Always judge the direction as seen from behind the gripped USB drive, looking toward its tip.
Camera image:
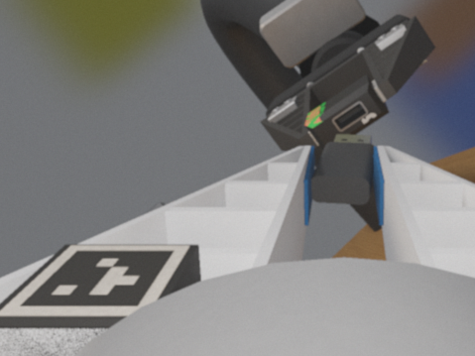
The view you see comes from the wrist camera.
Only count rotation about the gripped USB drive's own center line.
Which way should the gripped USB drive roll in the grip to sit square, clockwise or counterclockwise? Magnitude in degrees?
0°
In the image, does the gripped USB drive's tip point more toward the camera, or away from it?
Away
